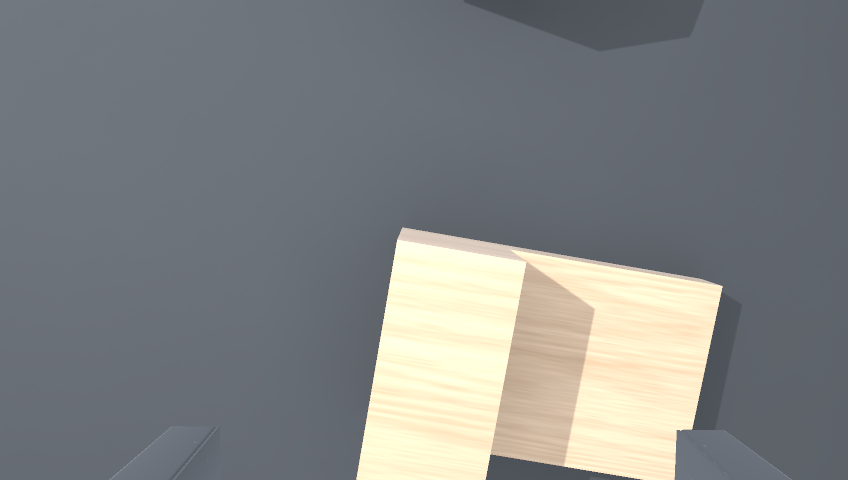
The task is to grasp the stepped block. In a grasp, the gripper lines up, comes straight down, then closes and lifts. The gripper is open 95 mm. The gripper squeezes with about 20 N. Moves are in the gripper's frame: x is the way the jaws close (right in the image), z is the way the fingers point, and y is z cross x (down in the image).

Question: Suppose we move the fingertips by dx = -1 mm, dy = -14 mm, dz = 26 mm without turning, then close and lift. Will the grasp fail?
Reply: No.

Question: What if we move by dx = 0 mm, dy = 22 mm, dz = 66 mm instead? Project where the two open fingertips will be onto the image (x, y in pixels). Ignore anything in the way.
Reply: [285, 436] and [591, 438]

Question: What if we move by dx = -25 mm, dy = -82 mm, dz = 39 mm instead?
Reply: [163, 79] and [533, 83]

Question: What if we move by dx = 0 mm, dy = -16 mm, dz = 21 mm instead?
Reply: [246, 352] and [643, 355]

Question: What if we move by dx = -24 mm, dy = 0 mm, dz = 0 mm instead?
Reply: [104, 449] and [559, 452]
